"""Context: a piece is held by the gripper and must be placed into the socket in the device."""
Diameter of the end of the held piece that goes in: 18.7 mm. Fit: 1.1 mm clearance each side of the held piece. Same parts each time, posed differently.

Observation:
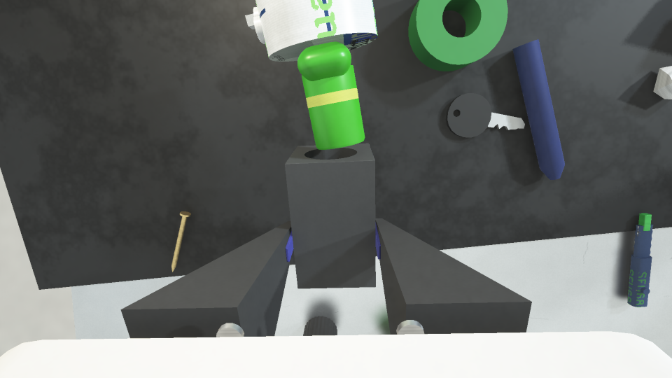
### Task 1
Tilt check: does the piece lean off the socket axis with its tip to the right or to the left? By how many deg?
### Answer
Right, 8 degrees
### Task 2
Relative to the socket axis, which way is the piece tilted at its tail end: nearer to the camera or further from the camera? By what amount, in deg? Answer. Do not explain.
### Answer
Further, 4 degrees
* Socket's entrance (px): (330, 153)
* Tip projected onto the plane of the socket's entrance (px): (341, 155)

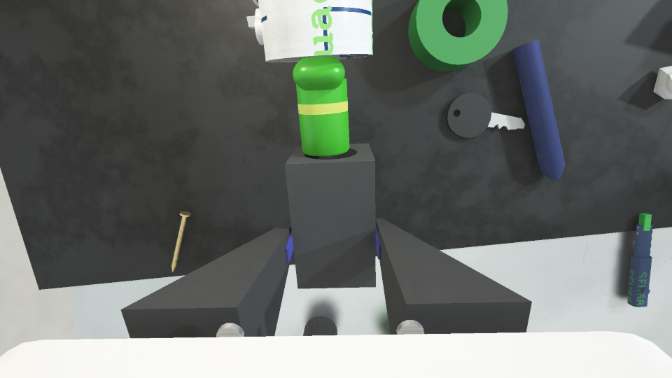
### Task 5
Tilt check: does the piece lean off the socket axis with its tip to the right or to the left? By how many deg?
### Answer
Right, 1 degree
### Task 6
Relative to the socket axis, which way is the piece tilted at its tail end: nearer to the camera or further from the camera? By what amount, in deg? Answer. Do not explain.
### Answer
Nearer, 1 degree
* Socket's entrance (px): (330, 153)
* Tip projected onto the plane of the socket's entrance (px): (326, 152)

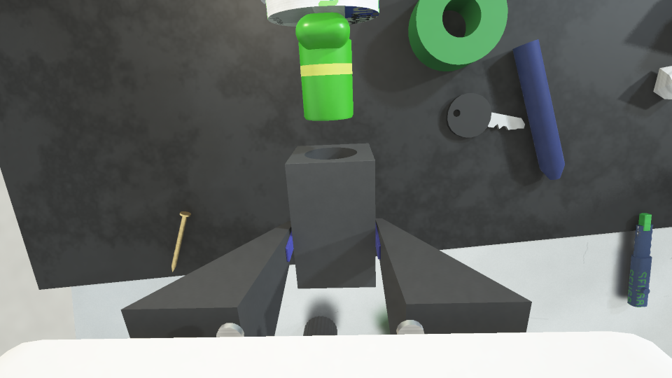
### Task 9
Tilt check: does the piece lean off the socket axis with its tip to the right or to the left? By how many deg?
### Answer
0 degrees
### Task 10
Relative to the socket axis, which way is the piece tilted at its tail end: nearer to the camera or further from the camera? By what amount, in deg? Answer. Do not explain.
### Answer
0 degrees
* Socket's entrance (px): (330, 153)
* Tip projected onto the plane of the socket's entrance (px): (330, 153)

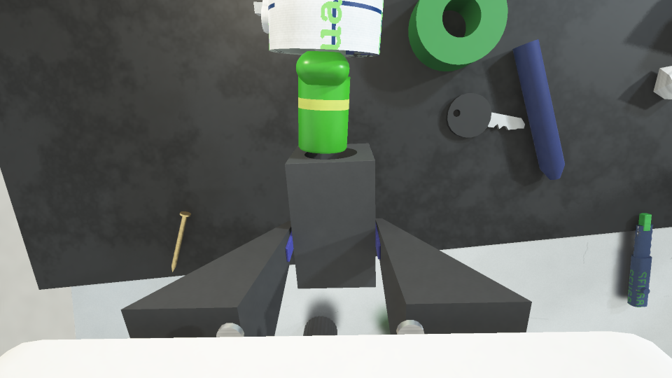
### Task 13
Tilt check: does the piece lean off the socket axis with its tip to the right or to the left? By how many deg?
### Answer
Left, 5 degrees
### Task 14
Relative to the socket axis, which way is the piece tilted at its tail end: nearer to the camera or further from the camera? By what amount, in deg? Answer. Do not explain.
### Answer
Nearer, 1 degree
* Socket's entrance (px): (330, 153)
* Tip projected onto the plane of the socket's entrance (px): (323, 154)

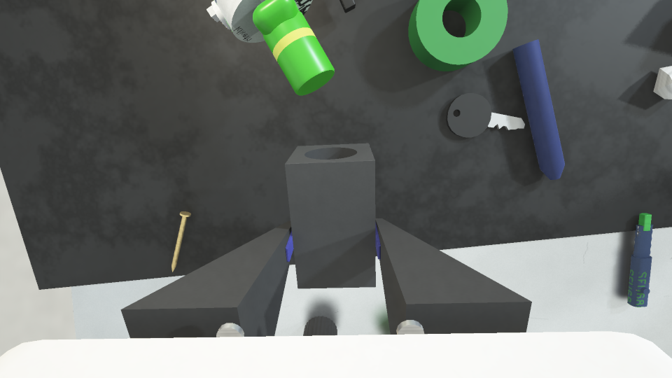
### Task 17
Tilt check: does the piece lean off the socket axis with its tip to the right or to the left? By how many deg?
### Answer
Right, 27 degrees
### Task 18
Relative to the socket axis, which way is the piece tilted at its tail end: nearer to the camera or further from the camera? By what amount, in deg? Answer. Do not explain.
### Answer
Further, 19 degrees
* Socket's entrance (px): (330, 153)
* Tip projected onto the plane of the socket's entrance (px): (320, 146)

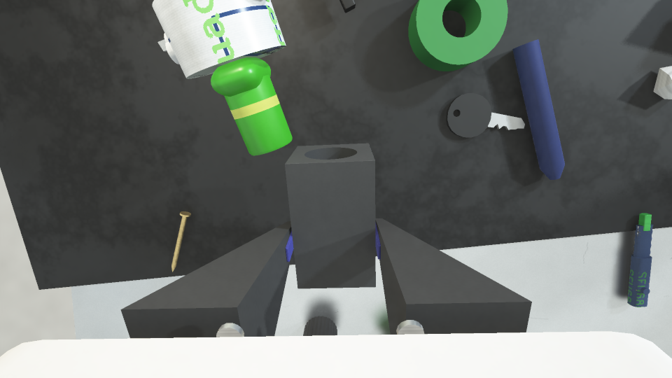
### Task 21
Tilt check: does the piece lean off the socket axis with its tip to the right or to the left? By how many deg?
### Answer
Right, 15 degrees
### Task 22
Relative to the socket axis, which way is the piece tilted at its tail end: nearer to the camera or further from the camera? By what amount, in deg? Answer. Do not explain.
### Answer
Nearer, 1 degree
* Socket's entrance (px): (330, 153)
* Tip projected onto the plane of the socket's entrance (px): (272, 152)

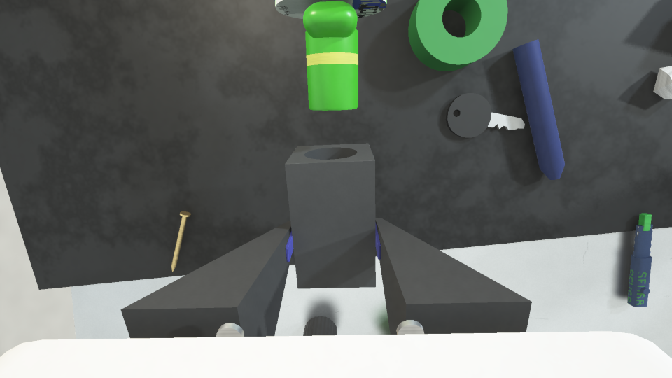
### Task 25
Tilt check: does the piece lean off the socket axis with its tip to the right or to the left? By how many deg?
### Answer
Left, 1 degree
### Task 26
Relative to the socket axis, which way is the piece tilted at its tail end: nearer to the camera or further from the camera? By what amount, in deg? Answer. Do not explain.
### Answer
Further, 2 degrees
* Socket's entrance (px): (330, 153)
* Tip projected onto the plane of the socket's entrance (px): (335, 152)

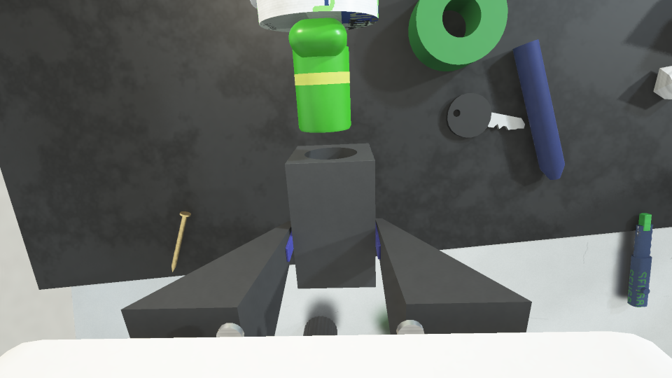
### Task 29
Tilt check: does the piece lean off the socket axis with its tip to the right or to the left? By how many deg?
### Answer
0 degrees
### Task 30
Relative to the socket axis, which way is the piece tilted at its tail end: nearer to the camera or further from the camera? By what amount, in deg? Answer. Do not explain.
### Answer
0 degrees
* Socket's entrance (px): (330, 153)
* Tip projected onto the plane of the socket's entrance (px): (326, 158)
